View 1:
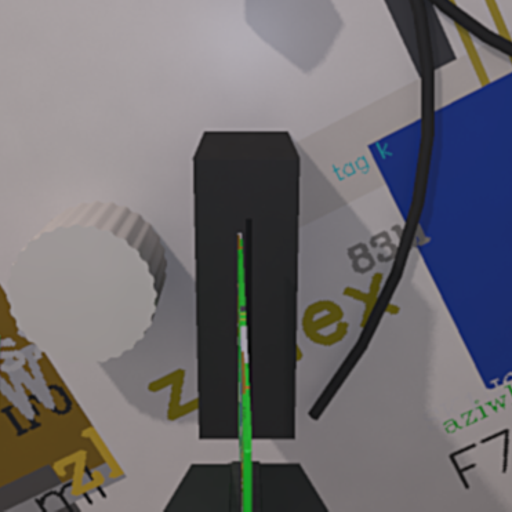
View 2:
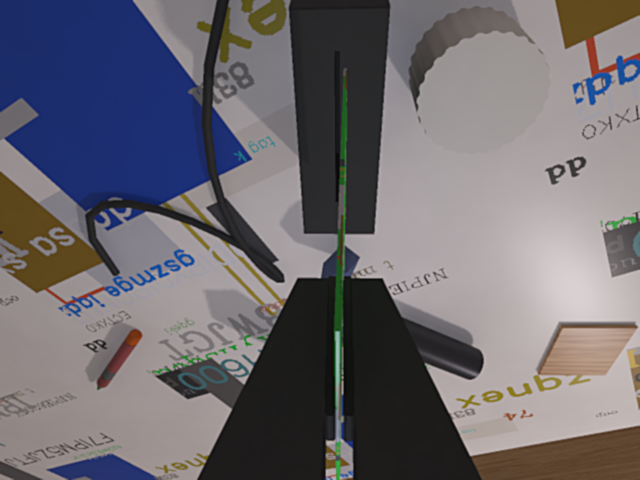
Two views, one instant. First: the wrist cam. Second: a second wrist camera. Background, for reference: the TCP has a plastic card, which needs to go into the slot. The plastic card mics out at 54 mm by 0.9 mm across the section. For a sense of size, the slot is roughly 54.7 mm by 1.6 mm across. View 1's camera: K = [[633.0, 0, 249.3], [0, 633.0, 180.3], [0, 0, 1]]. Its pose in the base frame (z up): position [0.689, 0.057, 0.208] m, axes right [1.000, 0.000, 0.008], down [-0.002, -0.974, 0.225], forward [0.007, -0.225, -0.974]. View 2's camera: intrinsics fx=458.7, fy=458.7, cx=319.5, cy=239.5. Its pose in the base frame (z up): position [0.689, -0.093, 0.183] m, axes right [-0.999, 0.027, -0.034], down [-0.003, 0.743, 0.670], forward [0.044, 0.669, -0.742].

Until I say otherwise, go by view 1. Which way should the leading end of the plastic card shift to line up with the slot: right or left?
right
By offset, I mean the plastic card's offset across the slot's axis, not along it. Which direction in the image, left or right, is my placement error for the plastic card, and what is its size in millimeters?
Left, 2 mm
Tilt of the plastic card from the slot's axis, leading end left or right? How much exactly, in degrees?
left, 1 deg
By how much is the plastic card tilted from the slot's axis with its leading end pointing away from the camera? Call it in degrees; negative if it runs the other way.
1
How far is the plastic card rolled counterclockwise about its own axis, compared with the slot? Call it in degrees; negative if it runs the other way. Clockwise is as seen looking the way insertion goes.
0
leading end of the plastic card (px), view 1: (240, 334)
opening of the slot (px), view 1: (248, 314)
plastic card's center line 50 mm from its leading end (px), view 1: (243, 458)
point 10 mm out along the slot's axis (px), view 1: (249, 331)
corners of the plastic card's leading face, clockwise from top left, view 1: (237, 238), (241, 238), (242, 423), (238, 423)
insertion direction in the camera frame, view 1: [-0.01, -0.22, 0.97]
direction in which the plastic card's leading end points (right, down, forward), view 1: [-0.03, -0.21, 0.98]
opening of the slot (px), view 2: (337, 135)
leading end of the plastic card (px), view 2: (344, 153)
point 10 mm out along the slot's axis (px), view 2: (337, 151)
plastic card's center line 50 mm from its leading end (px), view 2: (341, 271)
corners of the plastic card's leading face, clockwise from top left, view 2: (343, 73), (347, 73), (345, 217), (342, 217)
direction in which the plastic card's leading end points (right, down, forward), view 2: [0.05, -0.68, 0.73]
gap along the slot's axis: 11 mm
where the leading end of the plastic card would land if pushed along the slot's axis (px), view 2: (344, 135)
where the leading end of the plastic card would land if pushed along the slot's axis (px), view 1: (240, 314)
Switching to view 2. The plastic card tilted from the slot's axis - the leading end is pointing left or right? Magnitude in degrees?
right, 1 deg
